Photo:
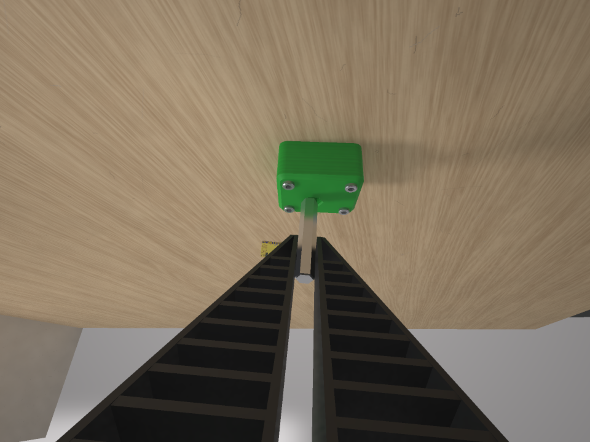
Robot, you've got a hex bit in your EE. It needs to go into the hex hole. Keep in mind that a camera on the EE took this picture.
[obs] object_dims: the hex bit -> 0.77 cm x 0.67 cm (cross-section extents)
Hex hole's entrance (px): [313, 202]
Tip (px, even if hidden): [309, 202]
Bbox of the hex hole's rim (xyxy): [305, 198, 321, 206]
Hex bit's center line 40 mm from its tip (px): [304, 275]
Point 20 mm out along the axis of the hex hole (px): [312, 239]
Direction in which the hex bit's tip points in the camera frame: [0.08, -0.73, 0.68]
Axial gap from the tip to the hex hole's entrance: 2.6 mm
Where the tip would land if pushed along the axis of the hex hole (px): [309, 197]
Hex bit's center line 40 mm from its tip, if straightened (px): [307, 286]

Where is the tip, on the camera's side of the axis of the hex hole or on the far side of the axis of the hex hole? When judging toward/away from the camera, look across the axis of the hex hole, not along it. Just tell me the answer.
Camera's side

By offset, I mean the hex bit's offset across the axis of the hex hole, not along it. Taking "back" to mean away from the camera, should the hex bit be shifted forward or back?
back

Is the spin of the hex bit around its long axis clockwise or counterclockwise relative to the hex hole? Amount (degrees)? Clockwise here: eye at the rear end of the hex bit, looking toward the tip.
Hard to tell from this view: probably between 14° clockwise and 15° counterclockwise. A closer look or another angle would help.

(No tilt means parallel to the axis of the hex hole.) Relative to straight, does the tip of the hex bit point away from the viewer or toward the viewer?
away

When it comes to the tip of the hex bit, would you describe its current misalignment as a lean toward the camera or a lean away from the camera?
Away
